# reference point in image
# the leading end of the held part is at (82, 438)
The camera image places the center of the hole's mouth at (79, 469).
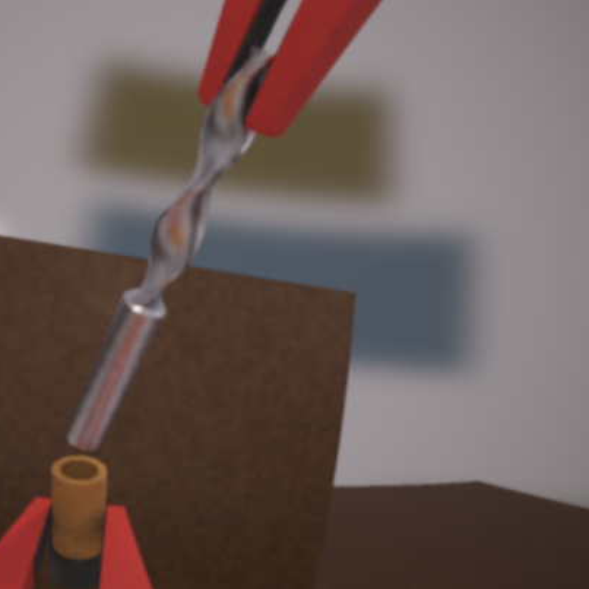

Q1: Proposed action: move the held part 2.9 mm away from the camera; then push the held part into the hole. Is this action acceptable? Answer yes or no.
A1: No. That move goes the wrong way. Swing the held part's rear end 15° left and 18° away from the camera, pivoting on its leading end. Shift the held part 2.9 mm toward the camera. Then push it straight in.
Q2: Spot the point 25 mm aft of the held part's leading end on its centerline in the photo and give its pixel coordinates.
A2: (110, 377)
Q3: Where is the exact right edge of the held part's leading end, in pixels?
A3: (96, 441)
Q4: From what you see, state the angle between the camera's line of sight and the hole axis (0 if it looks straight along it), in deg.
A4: 57
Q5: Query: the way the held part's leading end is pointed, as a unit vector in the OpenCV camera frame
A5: [-0.41, 0.83, 0.38]
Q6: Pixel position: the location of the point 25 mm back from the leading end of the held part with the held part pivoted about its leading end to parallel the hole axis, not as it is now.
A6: (86, 359)
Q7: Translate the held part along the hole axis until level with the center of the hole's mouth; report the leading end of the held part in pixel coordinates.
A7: (81, 464)
